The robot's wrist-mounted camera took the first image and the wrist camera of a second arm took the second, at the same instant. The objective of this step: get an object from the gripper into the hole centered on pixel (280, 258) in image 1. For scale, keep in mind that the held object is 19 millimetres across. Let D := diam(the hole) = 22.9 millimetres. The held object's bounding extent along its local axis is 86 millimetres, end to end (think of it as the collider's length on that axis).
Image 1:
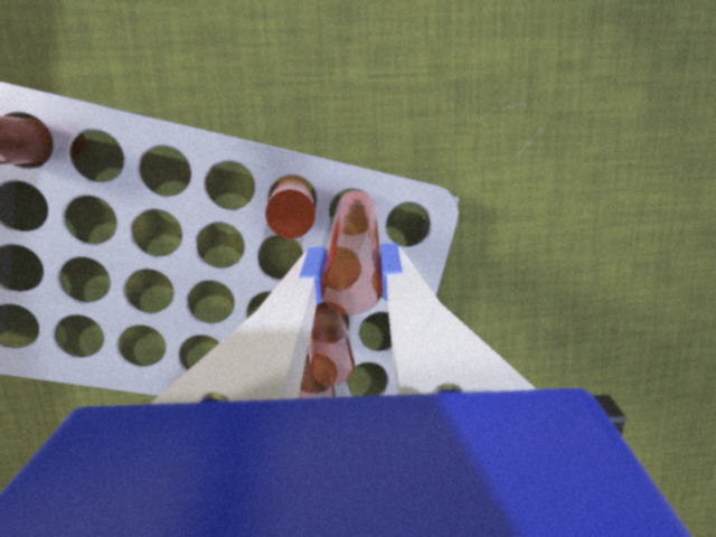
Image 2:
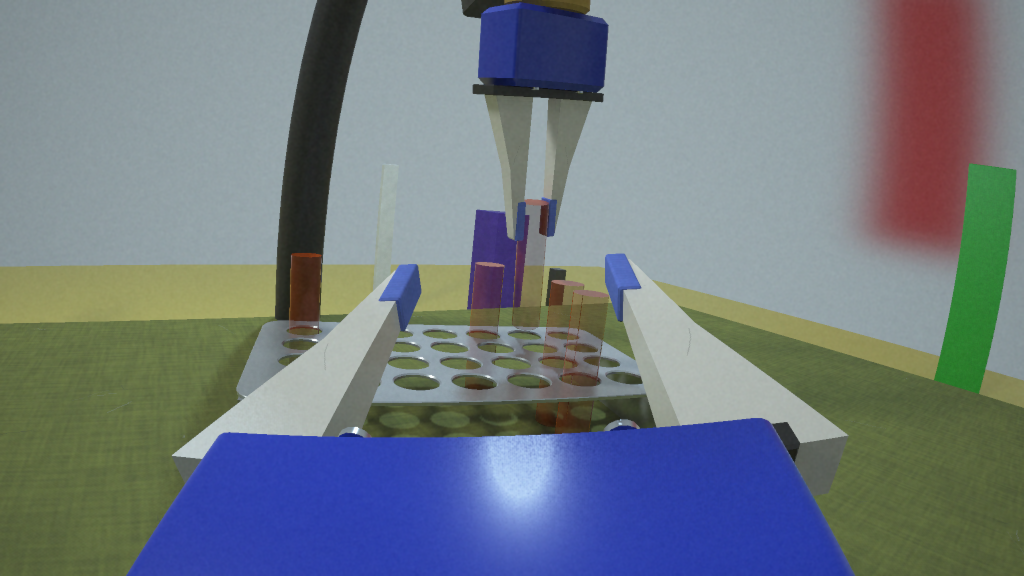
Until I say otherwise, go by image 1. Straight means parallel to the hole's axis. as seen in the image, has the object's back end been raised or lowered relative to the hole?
it's been lowered.
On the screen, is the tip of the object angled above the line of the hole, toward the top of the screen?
Yes
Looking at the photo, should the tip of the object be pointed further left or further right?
It should be pointed further left.
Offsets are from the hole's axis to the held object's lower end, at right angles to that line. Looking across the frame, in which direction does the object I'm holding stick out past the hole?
To the right.
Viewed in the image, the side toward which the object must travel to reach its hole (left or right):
Left
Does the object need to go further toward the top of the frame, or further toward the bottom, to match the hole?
Further toward the bottom
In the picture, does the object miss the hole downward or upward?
It misses upward in the picture.
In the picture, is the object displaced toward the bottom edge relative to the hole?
No
